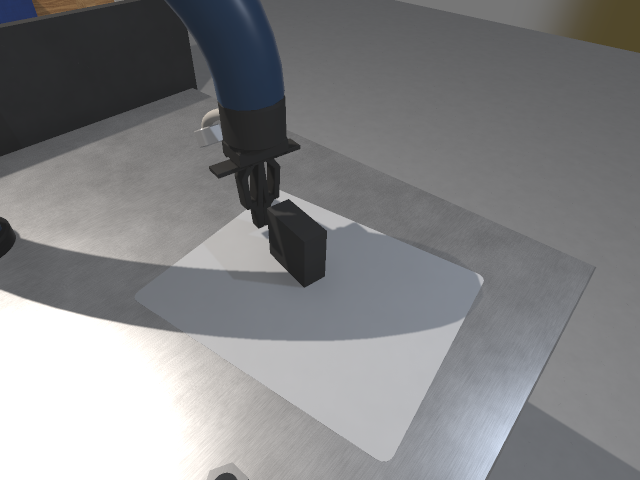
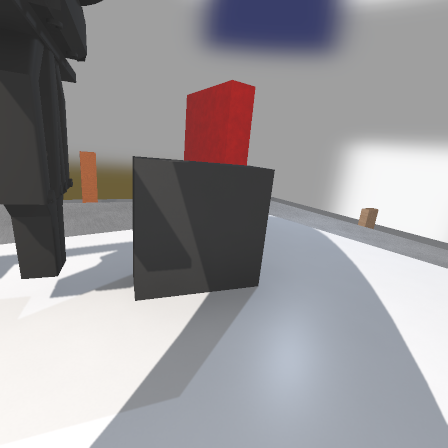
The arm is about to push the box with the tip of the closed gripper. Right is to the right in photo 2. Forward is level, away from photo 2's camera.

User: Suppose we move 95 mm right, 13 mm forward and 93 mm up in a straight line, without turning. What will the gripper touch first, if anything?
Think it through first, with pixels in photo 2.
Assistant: Path of the gripper's tip: [45, 268] to [249, 93]
Height above the table: 15 mm to 108 mm
After 51 mm, a finger hits the box at [134, 205].
Answer: The box
